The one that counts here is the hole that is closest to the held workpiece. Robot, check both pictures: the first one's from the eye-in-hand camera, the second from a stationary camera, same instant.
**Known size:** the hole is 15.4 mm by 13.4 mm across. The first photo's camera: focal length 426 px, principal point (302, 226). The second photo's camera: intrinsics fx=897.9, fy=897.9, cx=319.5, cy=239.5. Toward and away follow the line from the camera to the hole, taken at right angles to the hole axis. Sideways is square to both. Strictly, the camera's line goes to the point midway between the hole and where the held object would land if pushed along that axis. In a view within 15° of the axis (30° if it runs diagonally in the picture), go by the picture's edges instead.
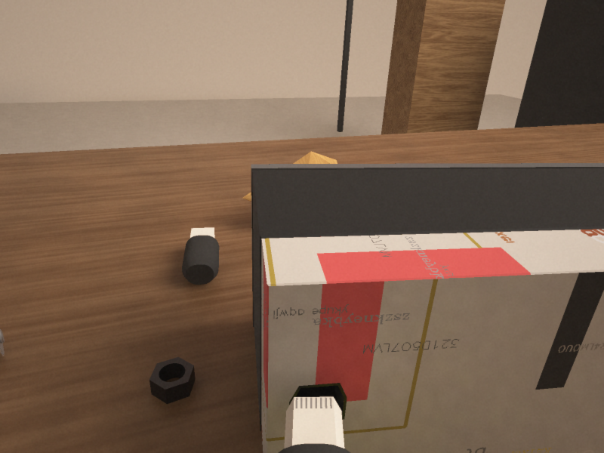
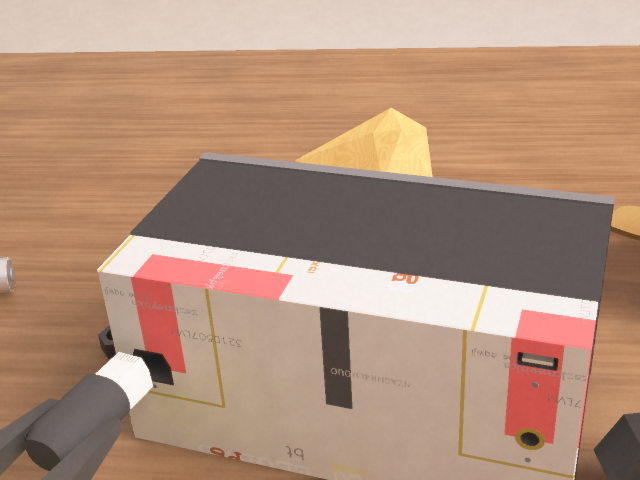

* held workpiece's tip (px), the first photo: (313, 413)
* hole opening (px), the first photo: (318, 403)
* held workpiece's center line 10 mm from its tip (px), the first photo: (314, 446)
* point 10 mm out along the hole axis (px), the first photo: (324, 432)
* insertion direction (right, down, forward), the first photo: [-0.14, -0.43, 0.89]
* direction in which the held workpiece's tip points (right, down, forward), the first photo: [0.01, -0.43, 0.90]
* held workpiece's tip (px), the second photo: (134, 368)
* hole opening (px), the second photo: (151, 366)
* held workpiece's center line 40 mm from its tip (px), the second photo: (62, 438)
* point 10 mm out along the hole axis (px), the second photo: (138, 383)
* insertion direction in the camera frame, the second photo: [0.32, -0.52, 0.79]
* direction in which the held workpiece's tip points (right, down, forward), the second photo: [0.46, -0.50, 0.74]
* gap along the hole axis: 7.2 mm
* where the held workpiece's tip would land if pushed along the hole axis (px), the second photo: (143, 356)
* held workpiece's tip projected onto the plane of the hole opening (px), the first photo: (309, 392)
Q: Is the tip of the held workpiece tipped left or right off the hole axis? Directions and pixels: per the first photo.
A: right
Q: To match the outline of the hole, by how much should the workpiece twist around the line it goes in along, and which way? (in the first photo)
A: Clockwise, 4°.
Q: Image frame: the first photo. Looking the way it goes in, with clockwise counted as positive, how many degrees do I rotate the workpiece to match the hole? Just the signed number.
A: +4
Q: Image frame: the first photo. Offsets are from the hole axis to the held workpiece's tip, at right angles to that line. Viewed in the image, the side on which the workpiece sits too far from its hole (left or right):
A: Left
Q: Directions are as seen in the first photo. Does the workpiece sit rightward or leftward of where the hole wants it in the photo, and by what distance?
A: Leftward, 1.7 mm
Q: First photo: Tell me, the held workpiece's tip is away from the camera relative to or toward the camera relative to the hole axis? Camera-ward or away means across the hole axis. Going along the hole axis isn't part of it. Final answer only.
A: toward
